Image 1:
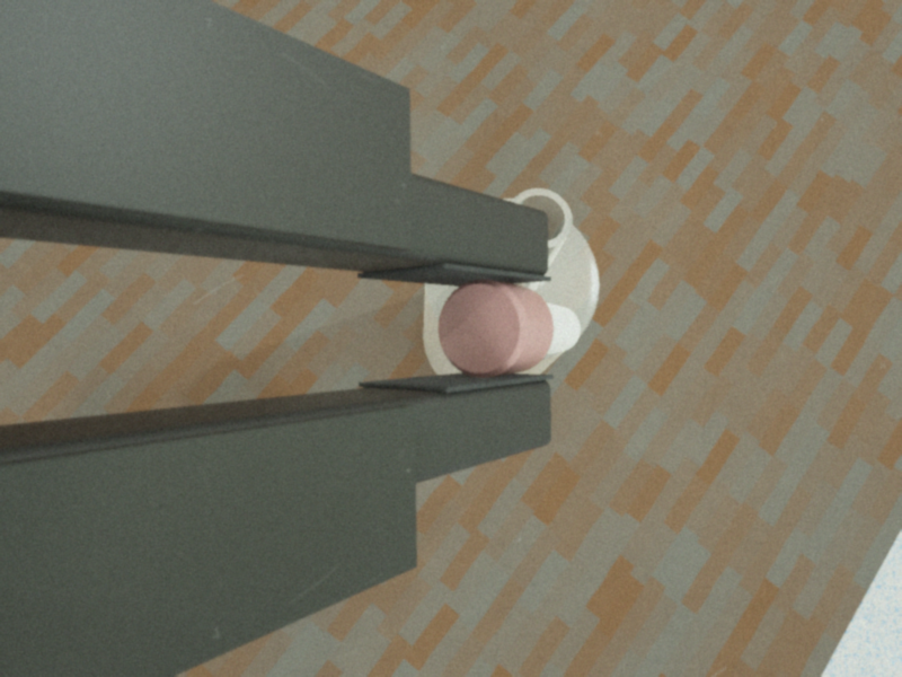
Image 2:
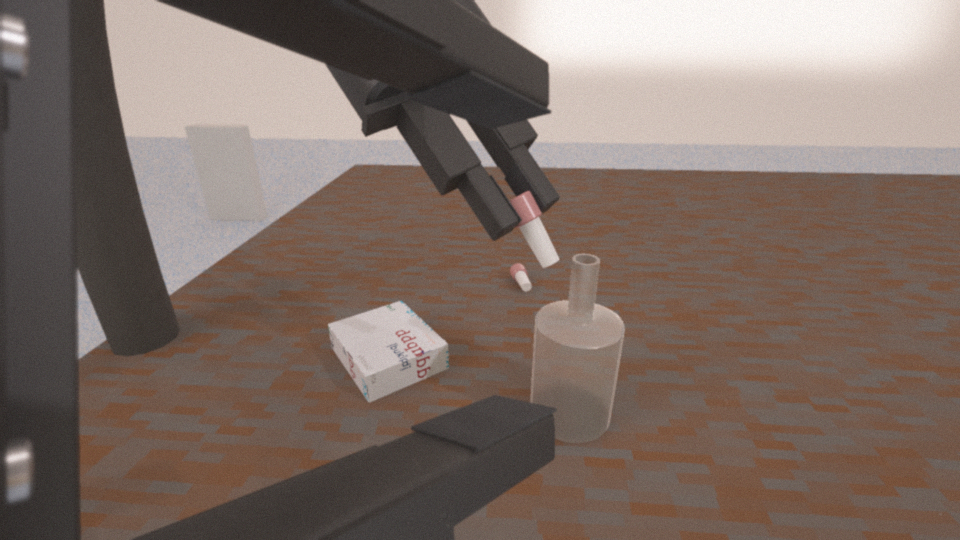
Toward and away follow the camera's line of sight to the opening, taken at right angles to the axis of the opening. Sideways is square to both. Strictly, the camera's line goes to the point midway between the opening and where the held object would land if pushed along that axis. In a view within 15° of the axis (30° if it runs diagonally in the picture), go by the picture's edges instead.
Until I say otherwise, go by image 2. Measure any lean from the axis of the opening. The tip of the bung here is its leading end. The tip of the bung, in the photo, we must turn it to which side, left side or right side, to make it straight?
left

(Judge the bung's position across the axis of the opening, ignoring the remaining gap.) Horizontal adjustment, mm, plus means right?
22 mm

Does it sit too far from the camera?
No.

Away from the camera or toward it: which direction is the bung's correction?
Away from the camera.

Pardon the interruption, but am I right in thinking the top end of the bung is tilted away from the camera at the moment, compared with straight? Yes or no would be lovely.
Yes

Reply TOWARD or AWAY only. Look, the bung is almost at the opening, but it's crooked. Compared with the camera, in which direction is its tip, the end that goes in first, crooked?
TOWARD
